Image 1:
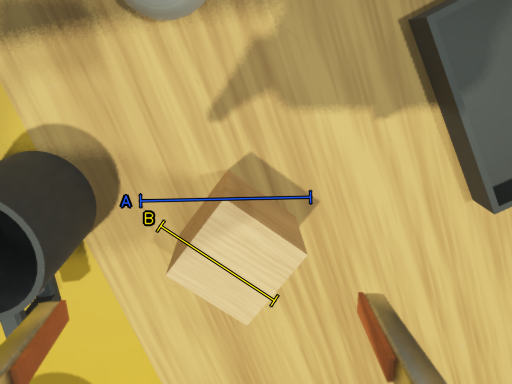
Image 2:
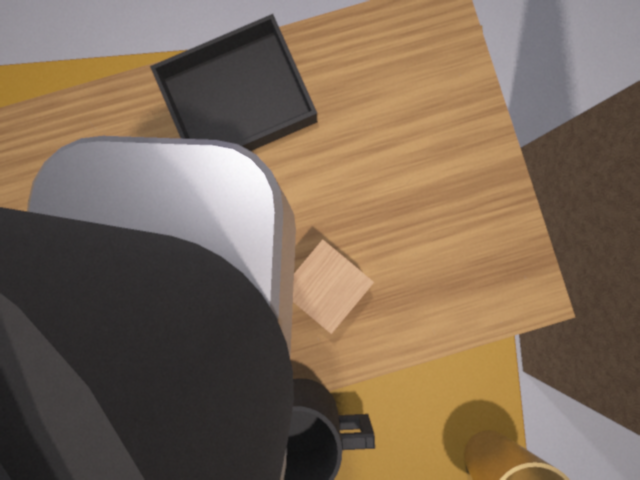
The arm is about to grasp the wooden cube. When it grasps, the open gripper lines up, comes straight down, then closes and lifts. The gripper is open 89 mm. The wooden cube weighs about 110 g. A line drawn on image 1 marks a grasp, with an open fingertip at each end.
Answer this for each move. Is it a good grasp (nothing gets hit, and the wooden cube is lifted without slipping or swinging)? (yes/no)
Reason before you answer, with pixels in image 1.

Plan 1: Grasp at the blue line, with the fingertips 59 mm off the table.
Open fingertips: (140, 200) and (310, 197)
Way in: clear.
Between the pads: nothing. They close 2 mm short of it.
Answer: no
